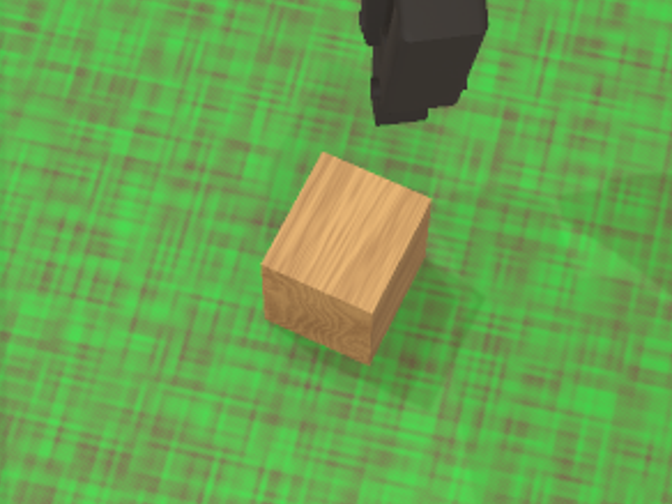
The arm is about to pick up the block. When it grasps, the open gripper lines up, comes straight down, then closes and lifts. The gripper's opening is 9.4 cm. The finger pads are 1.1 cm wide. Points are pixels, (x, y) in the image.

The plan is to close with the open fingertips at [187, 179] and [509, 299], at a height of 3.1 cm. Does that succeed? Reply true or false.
true
